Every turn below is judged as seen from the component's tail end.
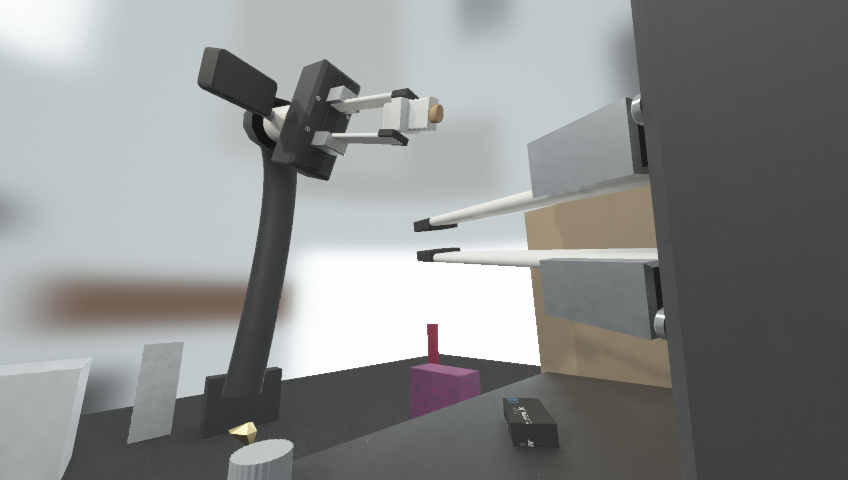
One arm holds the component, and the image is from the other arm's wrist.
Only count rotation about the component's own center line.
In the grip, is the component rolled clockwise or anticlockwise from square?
Clockwise
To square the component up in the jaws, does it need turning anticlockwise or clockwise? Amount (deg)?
Anticlockwise, 19.7°
